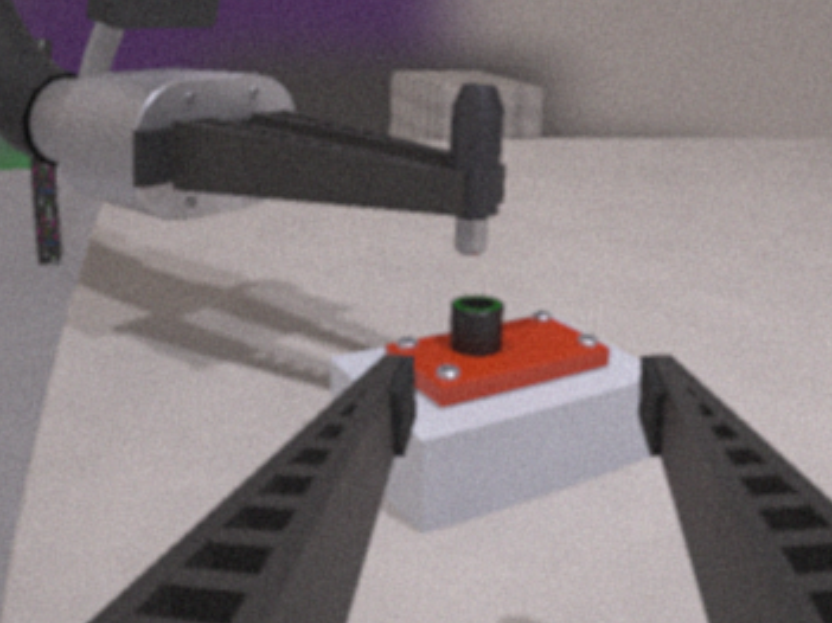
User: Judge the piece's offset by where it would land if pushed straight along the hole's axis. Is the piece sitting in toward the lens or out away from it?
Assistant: out
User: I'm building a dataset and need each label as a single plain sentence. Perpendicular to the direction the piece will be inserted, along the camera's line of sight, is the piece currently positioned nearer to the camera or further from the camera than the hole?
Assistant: It is positioned further from the camera.
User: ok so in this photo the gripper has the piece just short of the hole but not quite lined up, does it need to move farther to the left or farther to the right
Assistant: farther to the right
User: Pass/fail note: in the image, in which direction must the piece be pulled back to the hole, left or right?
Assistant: Right
